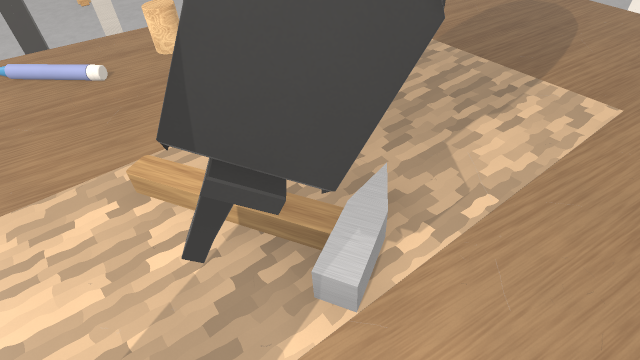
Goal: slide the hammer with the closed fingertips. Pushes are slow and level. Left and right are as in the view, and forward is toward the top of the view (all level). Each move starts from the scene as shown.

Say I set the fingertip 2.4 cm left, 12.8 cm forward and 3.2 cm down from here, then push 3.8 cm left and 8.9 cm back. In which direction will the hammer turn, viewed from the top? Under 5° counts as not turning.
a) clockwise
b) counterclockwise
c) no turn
b

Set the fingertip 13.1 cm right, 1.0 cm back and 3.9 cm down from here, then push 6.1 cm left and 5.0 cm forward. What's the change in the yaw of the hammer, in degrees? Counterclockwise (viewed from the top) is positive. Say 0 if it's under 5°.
0

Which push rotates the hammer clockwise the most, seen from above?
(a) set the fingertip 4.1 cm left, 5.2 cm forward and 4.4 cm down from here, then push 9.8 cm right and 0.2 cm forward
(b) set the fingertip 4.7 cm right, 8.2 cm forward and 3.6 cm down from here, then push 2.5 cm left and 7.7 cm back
(a)

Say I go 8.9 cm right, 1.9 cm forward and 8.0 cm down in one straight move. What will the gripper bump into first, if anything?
The hammer

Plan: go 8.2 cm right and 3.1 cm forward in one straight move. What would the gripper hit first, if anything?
Nothing
